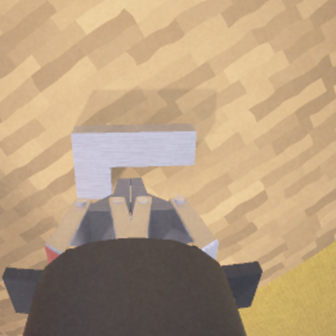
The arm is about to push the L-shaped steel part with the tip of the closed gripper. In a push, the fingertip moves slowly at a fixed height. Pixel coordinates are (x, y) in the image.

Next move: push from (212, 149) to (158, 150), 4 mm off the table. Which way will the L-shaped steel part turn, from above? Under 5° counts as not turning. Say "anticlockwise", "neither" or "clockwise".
neither
